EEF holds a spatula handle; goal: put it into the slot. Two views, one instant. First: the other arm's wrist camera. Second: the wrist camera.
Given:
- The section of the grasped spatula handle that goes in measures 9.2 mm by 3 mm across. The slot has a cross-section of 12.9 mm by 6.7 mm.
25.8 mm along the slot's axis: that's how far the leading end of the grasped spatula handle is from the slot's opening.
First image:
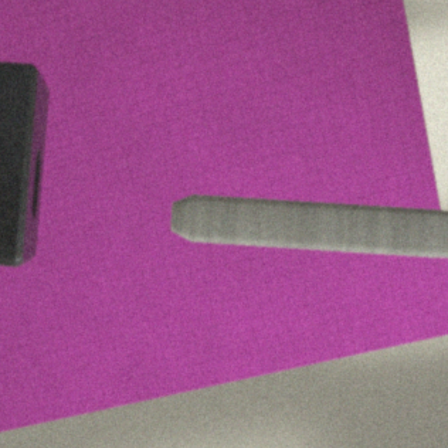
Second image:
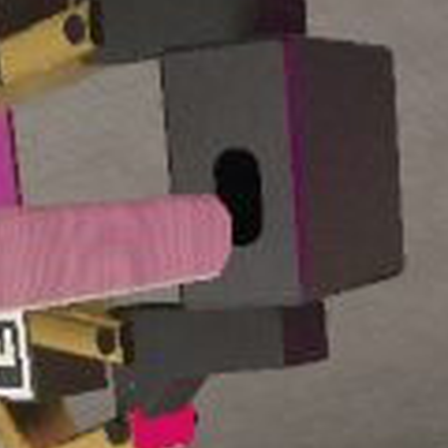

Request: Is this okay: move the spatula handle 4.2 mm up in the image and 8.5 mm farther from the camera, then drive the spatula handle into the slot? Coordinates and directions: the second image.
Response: Not yet. Roll the spatula handle 4° counterclockwise, as seen from its rear end. Then make that move, and guide it straight in.
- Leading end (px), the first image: (171, 216)
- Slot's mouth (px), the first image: (36, 184)
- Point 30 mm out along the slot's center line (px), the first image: (200, 197)
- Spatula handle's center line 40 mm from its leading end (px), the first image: (380, 229)
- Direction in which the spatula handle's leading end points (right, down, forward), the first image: [-1.00, -0.06, 0.04]
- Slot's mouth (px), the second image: (238, 197)
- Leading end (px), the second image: (223, 234)
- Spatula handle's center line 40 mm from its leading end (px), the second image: (57, 254)
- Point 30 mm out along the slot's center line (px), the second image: (137, 208)
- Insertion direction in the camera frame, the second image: [0.40, -0.27, 0.88]
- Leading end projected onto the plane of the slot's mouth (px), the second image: (302, 221)
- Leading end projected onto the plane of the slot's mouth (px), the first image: (40, 205)
